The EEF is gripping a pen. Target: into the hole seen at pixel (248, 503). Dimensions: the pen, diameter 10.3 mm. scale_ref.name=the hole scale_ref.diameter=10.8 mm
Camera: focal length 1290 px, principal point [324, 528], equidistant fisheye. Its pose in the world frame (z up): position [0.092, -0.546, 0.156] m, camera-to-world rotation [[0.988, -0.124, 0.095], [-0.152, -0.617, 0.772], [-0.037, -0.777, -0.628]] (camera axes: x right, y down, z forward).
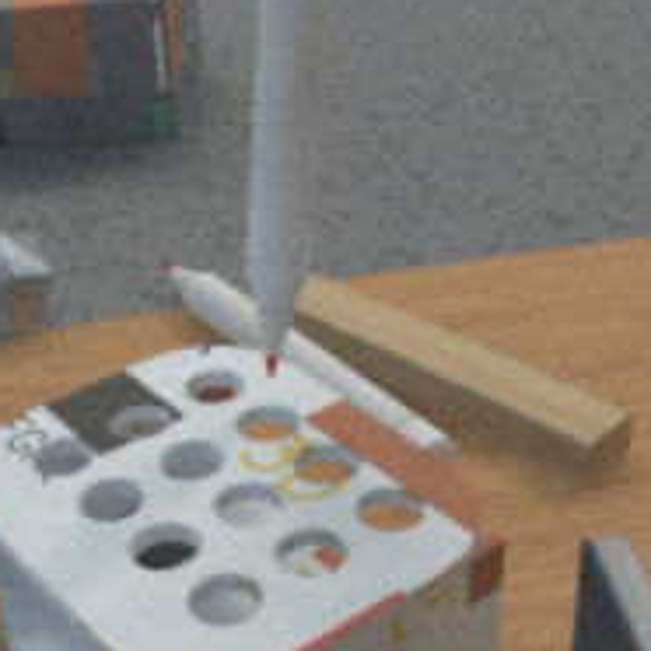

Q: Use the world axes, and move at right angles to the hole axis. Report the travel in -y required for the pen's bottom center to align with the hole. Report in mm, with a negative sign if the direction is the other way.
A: 29.8
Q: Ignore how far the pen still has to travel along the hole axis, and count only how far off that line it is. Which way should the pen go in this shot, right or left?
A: It should go left.
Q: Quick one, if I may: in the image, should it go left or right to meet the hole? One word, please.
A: left
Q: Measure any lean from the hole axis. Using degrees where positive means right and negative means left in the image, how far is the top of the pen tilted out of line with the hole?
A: 7°
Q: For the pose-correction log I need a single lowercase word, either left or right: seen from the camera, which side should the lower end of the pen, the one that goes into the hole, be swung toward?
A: right
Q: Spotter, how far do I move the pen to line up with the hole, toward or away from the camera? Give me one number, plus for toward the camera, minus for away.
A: +30.2 mm
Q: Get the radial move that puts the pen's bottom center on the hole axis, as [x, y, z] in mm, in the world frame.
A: [-7.4, -29.8, 0.0]
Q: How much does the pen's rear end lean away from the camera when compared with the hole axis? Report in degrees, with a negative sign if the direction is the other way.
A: 4
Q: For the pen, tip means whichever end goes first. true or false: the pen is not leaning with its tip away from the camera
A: true
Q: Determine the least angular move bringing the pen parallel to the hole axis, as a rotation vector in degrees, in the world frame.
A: [3, -7, 0]
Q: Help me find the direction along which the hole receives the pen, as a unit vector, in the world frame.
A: [0.00, 0.00, -1.00]
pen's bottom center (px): [270, 376]
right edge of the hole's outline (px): [282, 500]
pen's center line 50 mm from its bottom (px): [288, 96]
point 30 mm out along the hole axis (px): [233, 337]
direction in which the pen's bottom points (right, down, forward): [-0.07, 0.82, 0.56]
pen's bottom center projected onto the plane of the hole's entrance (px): [272, 395]
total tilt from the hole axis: 8°
